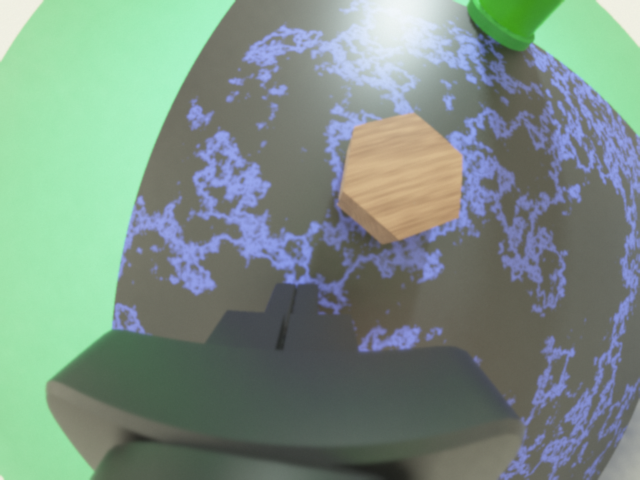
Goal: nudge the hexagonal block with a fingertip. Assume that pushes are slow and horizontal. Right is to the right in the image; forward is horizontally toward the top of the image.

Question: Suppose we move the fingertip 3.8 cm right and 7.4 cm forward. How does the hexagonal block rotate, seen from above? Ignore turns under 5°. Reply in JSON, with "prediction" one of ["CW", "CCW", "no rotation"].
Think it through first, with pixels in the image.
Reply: The push goes from (297, 302) to (366, 166).
In the image, it goes mostly up.
The center of mass is at (398, 180). Projected to the push's height, it's at (406, 173).
The push's line passes left of the center of mass.
Pushing up, left of the center of mass, turns it clockwise.
Answer: {"prediction": "CW"}

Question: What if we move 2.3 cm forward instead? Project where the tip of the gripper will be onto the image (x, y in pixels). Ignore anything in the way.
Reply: (297, 258)

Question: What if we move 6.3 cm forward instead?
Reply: (297, 184)

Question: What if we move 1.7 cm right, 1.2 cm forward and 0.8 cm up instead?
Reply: (331, 280)

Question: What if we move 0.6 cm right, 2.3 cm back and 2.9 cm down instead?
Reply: (310, 329)

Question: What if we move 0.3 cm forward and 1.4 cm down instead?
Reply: (299, 293)
